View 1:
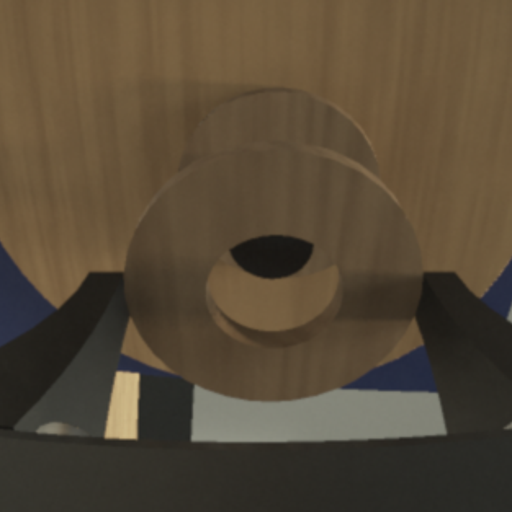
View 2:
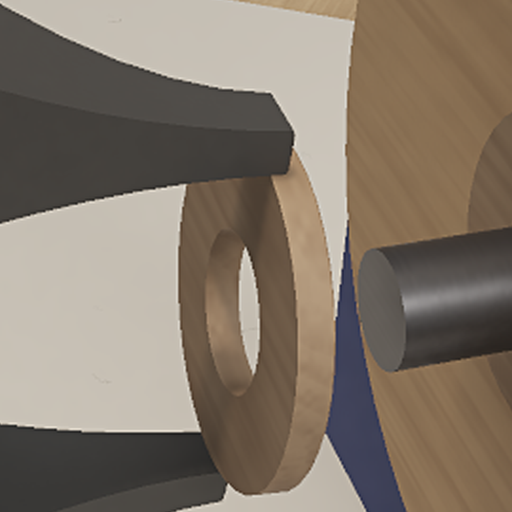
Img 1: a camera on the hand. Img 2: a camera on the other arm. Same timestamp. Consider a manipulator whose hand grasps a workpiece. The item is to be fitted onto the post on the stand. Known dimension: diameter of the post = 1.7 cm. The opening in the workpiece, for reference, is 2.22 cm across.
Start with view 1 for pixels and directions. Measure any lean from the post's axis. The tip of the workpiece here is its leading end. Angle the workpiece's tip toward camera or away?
toward
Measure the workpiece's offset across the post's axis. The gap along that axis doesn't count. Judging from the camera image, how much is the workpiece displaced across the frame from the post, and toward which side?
1.5 mm toward the right
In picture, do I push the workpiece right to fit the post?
No
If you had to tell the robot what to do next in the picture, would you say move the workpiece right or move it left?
I'd say move it left.
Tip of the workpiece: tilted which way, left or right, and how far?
6° to the left
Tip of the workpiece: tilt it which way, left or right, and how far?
6° to the right
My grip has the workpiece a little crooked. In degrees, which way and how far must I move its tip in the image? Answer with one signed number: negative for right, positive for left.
-6°
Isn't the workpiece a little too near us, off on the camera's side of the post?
Yes
